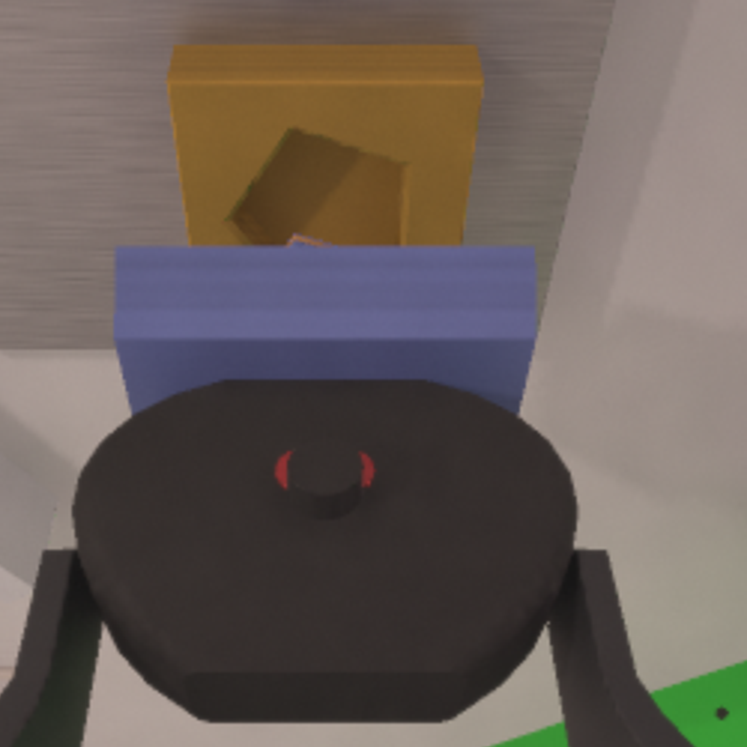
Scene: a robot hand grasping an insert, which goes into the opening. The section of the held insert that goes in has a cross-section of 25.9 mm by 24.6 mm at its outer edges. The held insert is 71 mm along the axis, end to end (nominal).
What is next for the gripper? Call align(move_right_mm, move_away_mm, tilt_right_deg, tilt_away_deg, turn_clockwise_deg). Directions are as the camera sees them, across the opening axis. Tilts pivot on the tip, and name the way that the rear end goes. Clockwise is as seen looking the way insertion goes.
align(0.0, 0.0, 0, 0, 0)
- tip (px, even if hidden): (325, 291)
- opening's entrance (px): (325, 222)
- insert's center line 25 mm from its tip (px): (325, 402)
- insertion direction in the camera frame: [0.00, -0.80, 0.60]
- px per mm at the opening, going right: 6.0
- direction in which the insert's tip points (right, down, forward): [0.00, -0.80, 0.60]
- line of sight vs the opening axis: 32°
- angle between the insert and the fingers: 0°
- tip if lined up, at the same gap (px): (325, 291)
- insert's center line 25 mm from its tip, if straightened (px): (325, 402)
